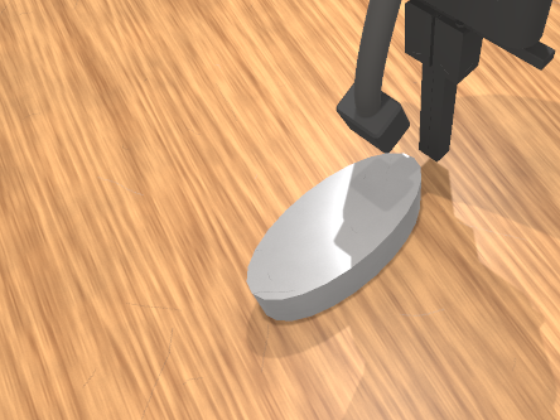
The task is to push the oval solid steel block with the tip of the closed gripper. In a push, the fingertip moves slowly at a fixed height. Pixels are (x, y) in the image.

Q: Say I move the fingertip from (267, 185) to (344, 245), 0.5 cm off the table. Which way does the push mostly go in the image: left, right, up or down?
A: right

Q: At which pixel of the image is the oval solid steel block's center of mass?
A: (341, 235)

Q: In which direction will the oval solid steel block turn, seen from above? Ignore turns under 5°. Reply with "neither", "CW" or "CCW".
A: neither
